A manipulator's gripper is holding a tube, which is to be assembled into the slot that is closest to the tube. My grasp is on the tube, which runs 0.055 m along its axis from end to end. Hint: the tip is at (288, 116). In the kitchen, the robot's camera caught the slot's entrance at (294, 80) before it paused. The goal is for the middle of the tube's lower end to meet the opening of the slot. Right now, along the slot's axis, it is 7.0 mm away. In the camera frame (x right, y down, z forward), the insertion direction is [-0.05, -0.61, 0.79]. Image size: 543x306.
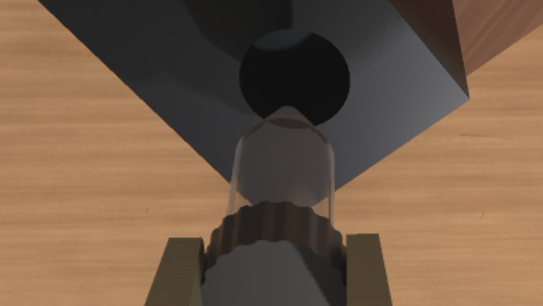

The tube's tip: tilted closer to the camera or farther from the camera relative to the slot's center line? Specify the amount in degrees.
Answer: closer, 1°

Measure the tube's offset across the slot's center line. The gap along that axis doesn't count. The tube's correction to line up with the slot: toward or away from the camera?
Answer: Toward

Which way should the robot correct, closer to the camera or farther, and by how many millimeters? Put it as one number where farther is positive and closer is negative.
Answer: -4 mm
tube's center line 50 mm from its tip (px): (276, 277)
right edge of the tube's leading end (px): (299, 117)
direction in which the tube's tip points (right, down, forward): [-0.06, -0.63, 0.78]
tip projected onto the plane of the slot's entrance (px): (289, 98)
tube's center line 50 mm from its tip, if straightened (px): (272, 273)
